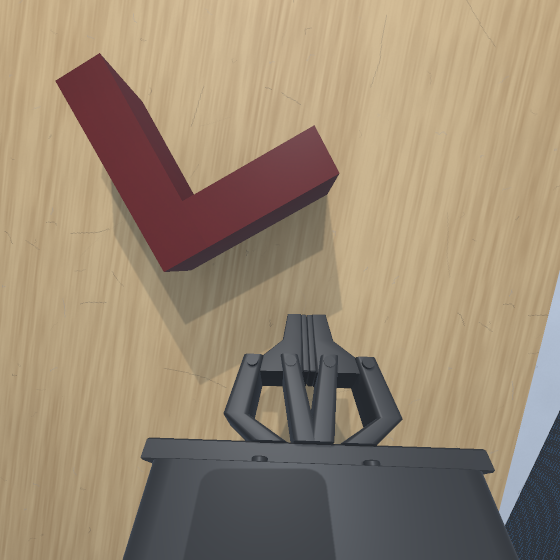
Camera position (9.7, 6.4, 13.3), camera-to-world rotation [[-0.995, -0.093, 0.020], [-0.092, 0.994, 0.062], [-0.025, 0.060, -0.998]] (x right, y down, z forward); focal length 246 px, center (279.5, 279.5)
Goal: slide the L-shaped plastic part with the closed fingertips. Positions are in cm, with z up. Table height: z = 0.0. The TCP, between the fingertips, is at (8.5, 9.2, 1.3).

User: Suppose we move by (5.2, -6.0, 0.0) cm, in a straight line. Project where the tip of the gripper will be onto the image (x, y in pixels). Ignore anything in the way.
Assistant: (209, 190)

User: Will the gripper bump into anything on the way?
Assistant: Yes
